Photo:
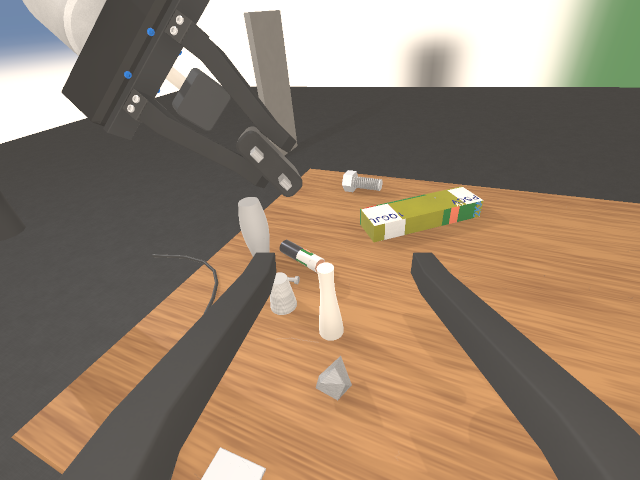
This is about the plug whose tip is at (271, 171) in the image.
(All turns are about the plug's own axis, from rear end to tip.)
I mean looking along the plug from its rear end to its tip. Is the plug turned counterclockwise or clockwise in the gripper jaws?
counterclockwise
